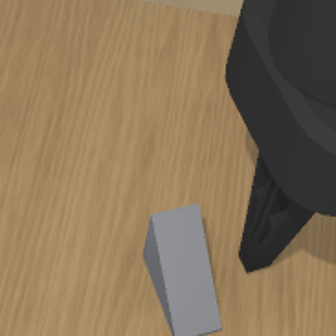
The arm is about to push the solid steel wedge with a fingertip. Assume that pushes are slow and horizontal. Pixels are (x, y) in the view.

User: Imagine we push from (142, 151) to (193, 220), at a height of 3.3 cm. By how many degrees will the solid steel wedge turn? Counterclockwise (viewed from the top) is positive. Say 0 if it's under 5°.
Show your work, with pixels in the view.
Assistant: In the view, it goes mostly down.
The center of mass is at (179, 266). Projected to the push's height, it's at (184, 250).
The push's line passes right of the center of mass.
Pushing down, right of the center of mass, turns it clockwise.
Answer: -8
